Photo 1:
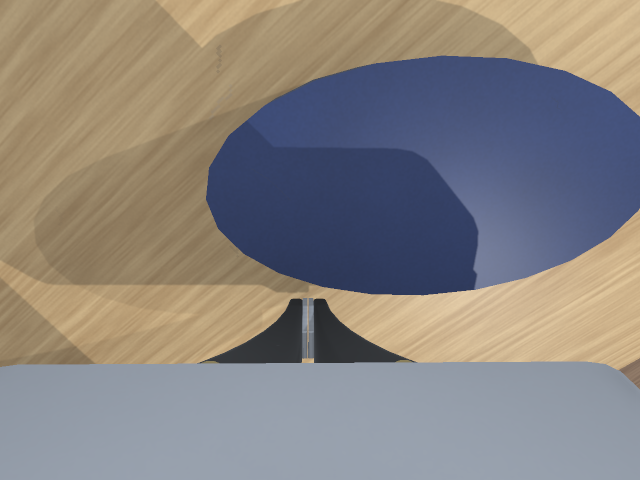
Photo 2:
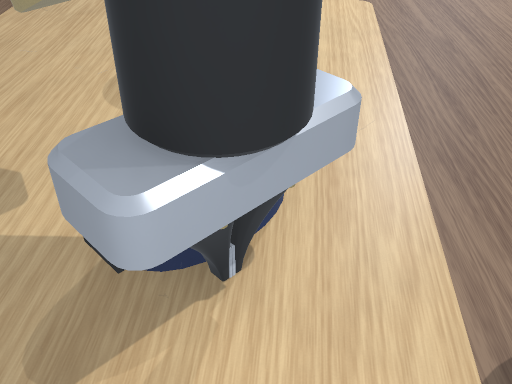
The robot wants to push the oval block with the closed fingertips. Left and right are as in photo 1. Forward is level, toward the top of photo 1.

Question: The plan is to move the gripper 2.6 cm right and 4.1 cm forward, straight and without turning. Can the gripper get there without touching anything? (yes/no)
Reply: no
